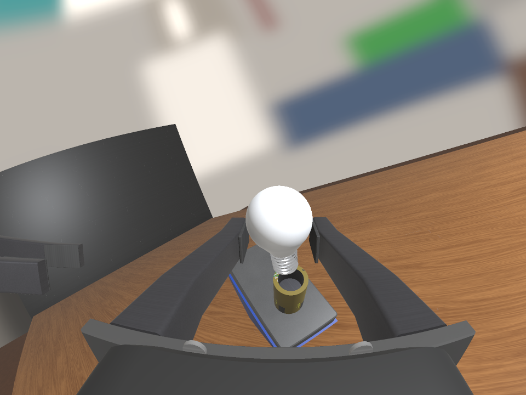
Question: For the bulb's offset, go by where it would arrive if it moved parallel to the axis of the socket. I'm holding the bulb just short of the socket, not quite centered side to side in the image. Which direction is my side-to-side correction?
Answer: Rightward.
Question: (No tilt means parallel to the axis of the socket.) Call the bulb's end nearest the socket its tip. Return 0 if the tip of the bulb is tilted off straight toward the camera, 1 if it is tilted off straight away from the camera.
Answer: 0
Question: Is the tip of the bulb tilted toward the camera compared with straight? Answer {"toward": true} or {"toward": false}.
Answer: {"toward": true}
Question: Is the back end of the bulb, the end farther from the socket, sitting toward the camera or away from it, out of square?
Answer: Away from it
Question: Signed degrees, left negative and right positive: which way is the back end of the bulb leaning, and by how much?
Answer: -7°
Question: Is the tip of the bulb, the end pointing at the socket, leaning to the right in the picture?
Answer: Yes
